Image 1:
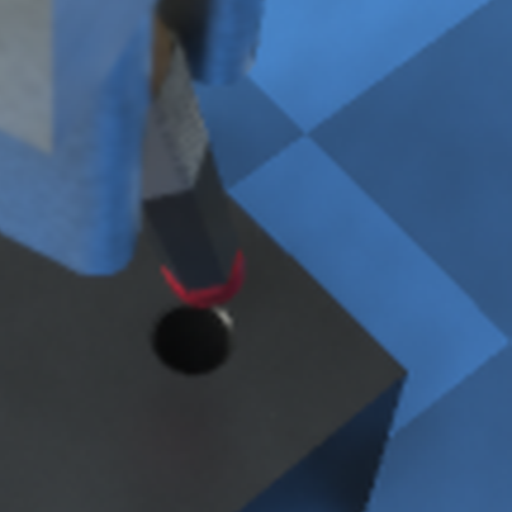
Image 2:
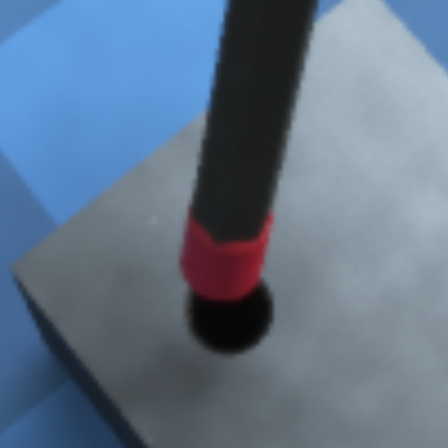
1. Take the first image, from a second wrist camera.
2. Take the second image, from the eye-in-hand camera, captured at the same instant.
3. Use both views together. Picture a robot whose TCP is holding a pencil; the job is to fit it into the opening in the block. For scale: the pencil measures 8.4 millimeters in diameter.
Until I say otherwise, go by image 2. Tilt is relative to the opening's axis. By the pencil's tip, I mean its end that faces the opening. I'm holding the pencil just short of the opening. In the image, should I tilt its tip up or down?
Up
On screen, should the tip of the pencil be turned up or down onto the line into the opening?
up
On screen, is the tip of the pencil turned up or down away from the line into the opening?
down
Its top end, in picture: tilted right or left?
right
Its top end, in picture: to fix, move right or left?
left
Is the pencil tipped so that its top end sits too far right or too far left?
right
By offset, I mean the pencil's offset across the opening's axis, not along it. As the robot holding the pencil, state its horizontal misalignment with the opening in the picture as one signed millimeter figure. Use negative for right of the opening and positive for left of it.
+0.8 mm
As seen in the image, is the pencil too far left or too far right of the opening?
Too far left
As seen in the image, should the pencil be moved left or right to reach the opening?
Right
